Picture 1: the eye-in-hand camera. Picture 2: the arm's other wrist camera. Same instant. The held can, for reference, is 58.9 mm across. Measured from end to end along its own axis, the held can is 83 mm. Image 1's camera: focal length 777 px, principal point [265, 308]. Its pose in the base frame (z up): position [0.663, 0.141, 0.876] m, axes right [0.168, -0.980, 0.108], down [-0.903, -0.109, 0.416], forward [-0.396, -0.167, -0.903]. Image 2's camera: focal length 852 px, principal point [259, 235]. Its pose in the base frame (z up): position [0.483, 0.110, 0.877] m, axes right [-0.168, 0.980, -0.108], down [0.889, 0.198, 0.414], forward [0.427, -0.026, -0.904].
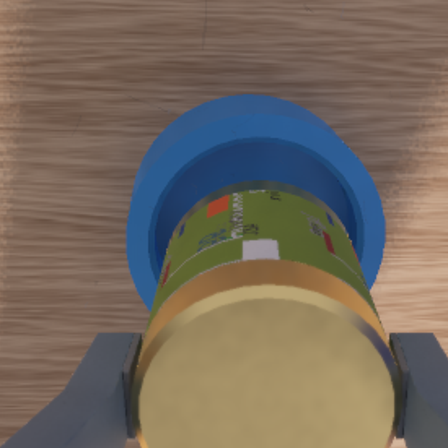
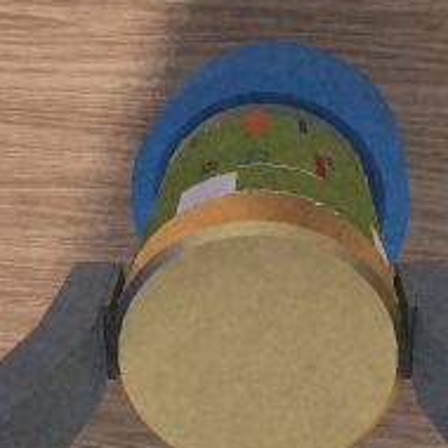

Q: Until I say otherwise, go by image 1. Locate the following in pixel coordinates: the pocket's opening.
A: [257, 245]
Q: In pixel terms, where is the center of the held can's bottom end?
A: [260, 270]
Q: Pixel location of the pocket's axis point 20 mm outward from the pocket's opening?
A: [264, 268]
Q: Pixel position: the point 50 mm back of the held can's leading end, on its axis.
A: [263, 343]
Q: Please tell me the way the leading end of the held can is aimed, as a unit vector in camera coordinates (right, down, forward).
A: [-0.02, -0.42, 0.91]
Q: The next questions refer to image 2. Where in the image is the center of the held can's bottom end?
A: [265, 201]
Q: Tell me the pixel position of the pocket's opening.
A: [267, 206]
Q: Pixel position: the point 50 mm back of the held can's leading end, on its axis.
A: [261, 283]
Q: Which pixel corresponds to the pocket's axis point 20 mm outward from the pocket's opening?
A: [260, 233]
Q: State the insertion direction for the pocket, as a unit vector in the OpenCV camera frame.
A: [0.11, -0.41, 0.90]
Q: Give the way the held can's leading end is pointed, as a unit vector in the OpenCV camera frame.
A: [0.02, -0.42, 0.91]
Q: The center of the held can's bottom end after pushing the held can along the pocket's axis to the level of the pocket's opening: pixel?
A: [268, 190]
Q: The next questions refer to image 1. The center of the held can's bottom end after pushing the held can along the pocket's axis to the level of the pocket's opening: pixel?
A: [257, 259]
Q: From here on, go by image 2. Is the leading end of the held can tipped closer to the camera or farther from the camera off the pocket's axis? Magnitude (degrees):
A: farther, 1 degree
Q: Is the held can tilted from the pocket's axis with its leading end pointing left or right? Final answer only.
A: left
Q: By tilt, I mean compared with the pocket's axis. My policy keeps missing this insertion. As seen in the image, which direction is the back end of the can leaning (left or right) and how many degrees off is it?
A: Right, 5 degrees
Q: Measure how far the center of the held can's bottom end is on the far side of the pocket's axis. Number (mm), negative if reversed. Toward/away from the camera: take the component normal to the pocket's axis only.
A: -5
